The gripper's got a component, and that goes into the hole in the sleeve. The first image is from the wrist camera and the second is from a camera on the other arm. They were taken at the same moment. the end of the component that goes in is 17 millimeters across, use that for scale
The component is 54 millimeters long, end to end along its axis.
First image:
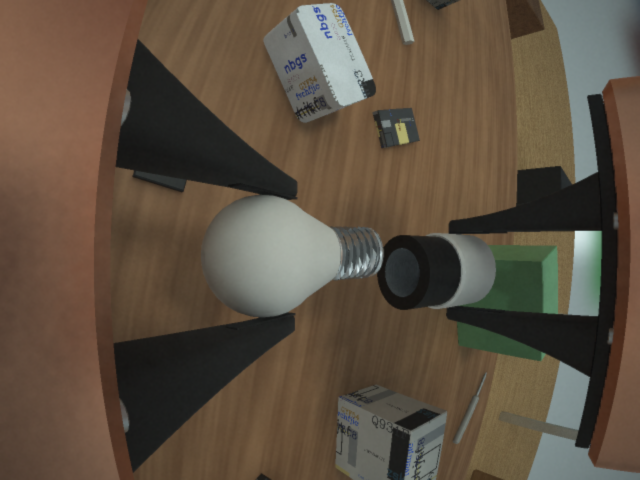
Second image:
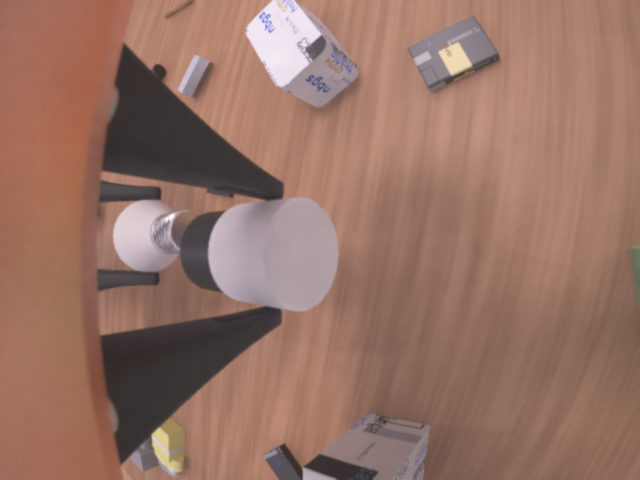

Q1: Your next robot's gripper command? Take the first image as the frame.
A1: Swing the component's back end 2.2° toward the top of the picture, pivoting on its leading end. Shift the component 7 mm toward the bottom of the picture and 1 mm further from the camera. Then slide it straight in.
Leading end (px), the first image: [367, 252]
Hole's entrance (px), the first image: [401, 272]
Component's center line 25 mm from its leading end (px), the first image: [301, 254]
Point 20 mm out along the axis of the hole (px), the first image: [357, 274]
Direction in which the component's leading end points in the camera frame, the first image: [0.85, -0.01, 0.53]
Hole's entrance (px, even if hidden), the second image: [213, 251]
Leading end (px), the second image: [188, 231]
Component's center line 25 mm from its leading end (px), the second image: [159, 234]
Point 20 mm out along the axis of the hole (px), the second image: [184, 250]
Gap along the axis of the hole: 16 mm
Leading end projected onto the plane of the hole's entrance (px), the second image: [212, 230]
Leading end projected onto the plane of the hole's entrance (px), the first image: [403, 252]
